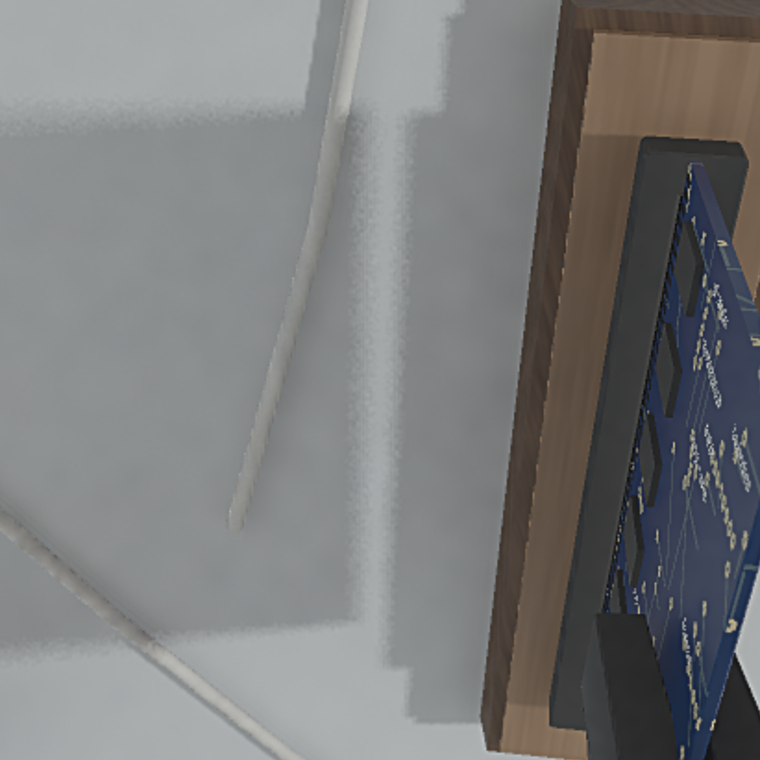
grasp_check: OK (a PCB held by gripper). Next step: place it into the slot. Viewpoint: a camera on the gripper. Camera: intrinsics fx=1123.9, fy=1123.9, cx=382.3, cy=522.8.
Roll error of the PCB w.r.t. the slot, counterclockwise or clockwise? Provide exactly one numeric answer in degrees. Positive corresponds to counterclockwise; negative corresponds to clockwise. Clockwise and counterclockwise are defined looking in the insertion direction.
0
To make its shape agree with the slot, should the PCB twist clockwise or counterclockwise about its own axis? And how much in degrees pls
0 degrees
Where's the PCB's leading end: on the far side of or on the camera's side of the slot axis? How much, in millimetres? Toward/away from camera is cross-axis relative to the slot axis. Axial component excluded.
camera's side, 7.5 mm
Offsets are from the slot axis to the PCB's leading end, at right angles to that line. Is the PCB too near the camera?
Yes
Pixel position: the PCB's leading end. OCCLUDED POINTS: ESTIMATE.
x=634, y=477
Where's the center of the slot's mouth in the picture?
x=631, y=495
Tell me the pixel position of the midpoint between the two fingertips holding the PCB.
x=649, y=653
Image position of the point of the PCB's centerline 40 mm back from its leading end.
x=656, y=650
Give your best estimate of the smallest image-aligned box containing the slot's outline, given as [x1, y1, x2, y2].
[585, 211, 694, 703]
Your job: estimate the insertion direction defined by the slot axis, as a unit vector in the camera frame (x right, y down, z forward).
[0.12, -0.58, 0.80]
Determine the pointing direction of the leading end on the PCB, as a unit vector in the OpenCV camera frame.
[0.11, -0.59, 0.80]
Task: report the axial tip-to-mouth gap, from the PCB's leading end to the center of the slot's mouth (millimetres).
6.1 mm
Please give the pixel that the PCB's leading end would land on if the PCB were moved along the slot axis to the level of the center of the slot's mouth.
x=631, y=456
